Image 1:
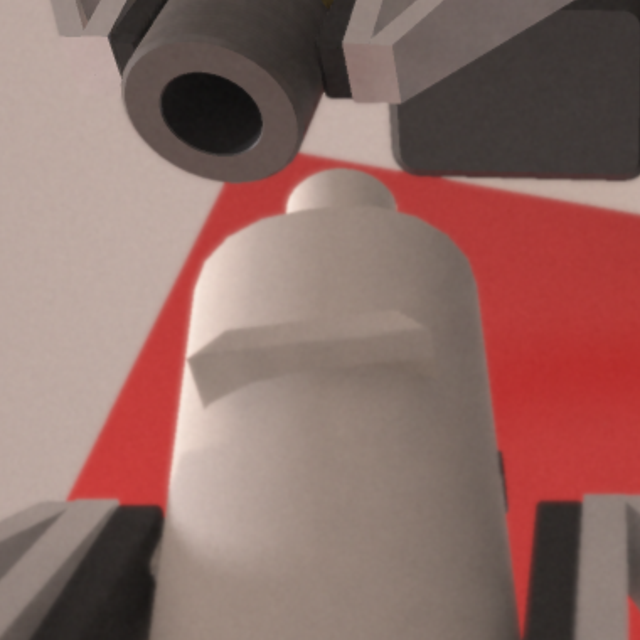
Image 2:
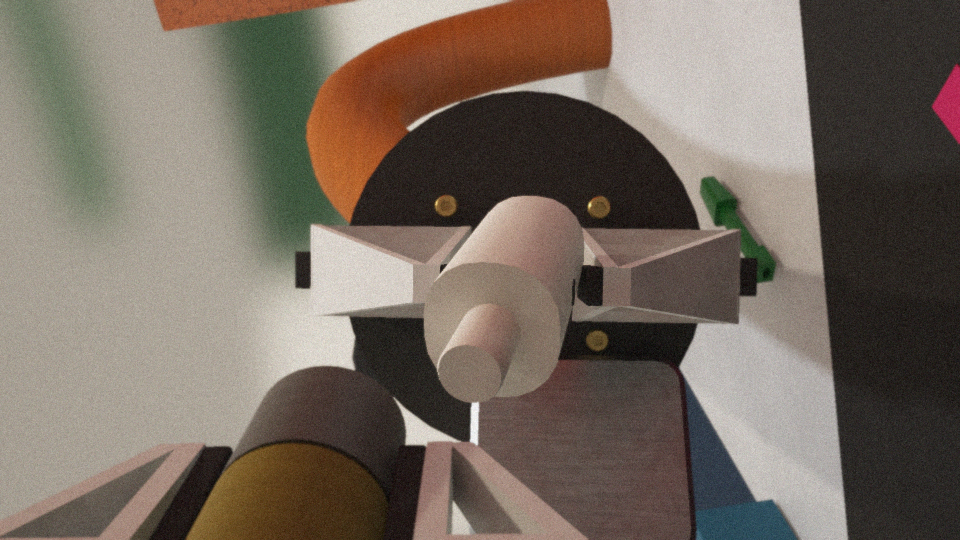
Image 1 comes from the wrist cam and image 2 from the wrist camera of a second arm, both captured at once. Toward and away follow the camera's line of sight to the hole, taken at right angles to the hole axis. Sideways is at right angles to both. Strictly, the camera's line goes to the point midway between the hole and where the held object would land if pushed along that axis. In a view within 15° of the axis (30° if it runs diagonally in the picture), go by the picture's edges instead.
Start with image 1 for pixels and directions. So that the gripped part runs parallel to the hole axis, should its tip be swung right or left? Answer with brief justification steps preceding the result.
Tip at (342, 209)
20 mm back along its center line: (343, 450)
If it were straight, that would be at (255, 454)
The difference has a component of 77.1 px right
At about 19.4 px/mm, that's 77.1 / 19.4 = 4.0 mm
Its rear end leans asin(4.0 / 20) = 12° that way, so its tip points left
So: Right

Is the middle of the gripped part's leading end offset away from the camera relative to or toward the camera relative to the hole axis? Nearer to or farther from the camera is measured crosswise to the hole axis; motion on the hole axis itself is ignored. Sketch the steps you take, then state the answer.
Image 1: tip at (342, 209), hole at (211, 115)
Image 2: tip at (469, 374), hole at (332, 429)
Let g be the gap along the axis, d the offset away from image 1's camera, and s the offset to the right in image 1
s ≈ 10.2 mm
In image 1 it looks 1.6 mm out along the axis: 0.66 g + 0.75 d - 0.06 s = 1.6
In image 2 it looks 11.2 mm across the axis (right is positive): -0.76 d + 0.65 s = 11.2
Solving: g = 10.2 mm, d = -6.0 mm
So: Toward
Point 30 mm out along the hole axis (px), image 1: (36, 445)
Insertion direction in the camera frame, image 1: [0.05, -0.67, 0.74]
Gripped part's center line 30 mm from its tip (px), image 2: (520, 271)
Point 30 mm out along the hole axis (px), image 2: (377, 296)
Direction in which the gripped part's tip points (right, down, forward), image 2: [-0.22, 0.34, -0.91]
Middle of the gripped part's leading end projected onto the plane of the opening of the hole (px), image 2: (467, 431)
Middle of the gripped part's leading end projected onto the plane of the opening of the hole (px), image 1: (375, 116)

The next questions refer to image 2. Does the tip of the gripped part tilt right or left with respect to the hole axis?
Left

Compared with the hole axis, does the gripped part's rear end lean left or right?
Right
